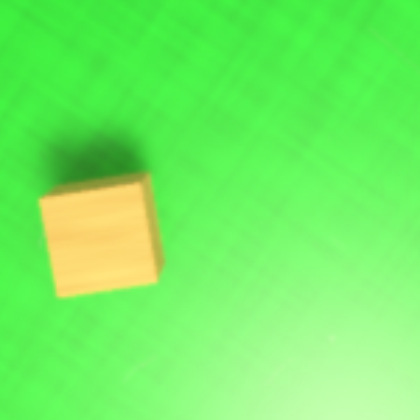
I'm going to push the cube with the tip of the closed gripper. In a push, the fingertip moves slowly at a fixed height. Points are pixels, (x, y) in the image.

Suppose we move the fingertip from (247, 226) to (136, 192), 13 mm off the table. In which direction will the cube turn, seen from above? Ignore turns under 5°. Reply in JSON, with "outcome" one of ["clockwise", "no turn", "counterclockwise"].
{"outcome": "counterclockwise"}
